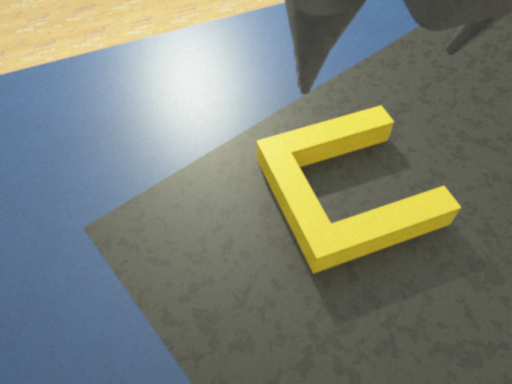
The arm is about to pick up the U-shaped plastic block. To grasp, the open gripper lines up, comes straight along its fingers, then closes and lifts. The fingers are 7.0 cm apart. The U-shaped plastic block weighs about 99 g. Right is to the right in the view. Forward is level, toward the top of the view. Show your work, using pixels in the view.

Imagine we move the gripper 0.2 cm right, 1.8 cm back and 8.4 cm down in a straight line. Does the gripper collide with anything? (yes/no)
Path of the gripper's tip: (379, 69) to (355, 209)
Height above the table: 13.7 cm to 5.3 cm
Nothing is in the way.
Answer: no
